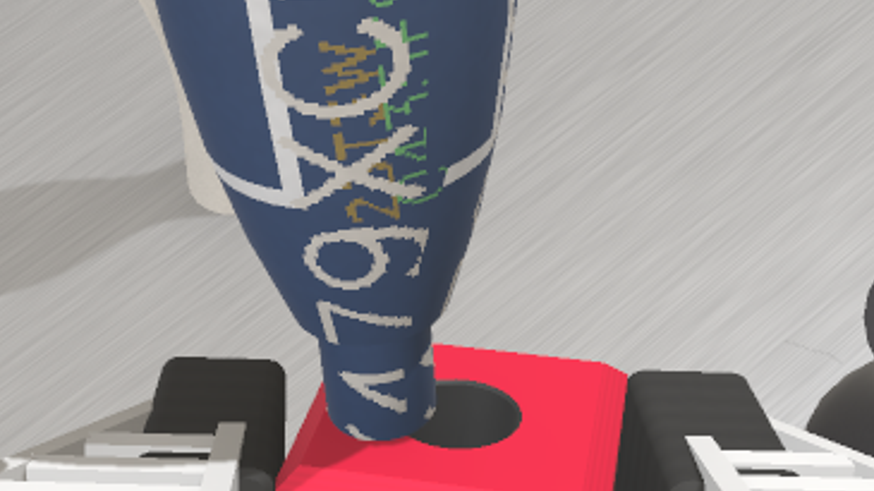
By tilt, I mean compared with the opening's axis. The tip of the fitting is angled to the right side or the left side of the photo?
It is angled to the right side.
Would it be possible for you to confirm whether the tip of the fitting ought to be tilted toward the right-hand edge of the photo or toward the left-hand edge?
It ought to be tilted toward the left-hand edge.
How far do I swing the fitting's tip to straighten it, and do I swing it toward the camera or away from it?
6°, toward the camera
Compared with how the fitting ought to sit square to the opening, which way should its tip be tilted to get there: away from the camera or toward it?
Toward it
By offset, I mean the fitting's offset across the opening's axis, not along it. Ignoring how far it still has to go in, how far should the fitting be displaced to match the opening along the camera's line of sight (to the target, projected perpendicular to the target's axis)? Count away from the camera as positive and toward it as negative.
+0.7 mm
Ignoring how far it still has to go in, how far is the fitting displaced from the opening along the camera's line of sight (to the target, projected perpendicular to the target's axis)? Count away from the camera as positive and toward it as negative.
-0.7 mm
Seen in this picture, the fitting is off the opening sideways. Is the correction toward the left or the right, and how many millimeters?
Toward the right, 4.7 mm
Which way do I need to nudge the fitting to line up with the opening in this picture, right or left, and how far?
Right, 4.7 mm
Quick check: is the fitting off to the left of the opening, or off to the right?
It's off to the left.
